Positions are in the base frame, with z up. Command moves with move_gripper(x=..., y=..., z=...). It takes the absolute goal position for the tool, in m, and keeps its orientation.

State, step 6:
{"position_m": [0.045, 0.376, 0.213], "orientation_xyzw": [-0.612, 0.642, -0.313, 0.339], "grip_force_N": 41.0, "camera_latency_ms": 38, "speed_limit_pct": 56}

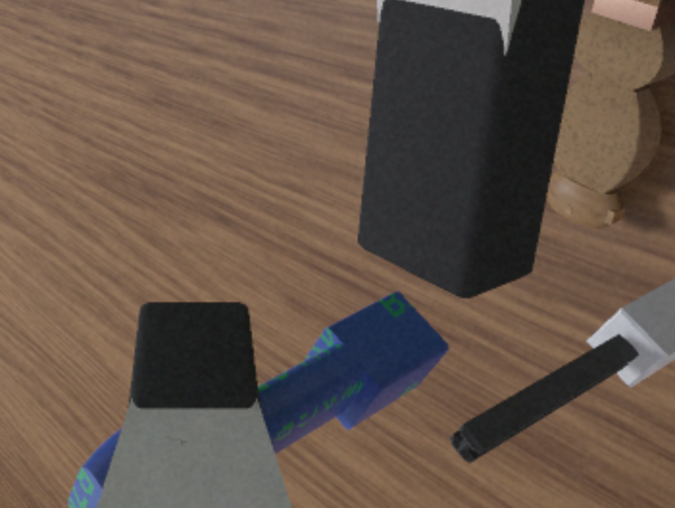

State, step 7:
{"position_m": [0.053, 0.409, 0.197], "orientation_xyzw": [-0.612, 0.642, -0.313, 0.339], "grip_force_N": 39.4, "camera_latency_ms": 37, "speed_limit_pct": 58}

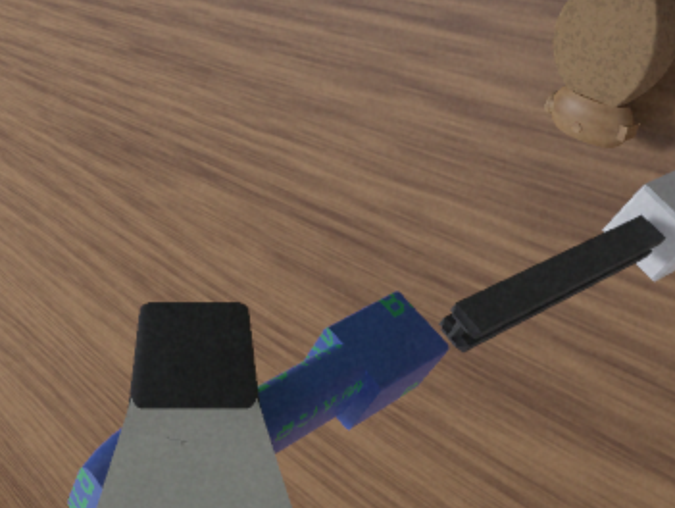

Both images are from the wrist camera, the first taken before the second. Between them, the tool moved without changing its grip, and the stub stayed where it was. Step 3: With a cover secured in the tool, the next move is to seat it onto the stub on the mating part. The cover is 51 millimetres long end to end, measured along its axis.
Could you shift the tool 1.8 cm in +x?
move_gripper(x=0.071, y=0.409, z=0.197)
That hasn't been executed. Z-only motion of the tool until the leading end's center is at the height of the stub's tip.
move_gripper(x=0.053, y=0.409, z=0.188)
